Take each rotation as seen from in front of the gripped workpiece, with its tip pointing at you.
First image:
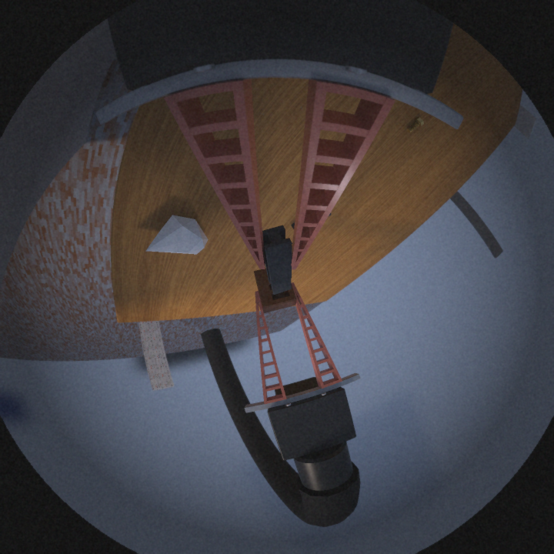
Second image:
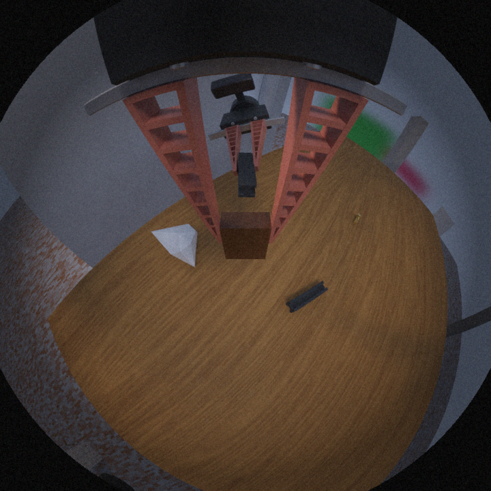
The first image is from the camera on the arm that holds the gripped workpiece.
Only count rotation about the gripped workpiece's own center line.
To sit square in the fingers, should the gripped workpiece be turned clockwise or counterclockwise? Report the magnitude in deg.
Counterclockwise, 19.4 degrees
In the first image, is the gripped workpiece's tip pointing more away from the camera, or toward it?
Away
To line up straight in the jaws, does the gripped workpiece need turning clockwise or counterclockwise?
Counterclockwise
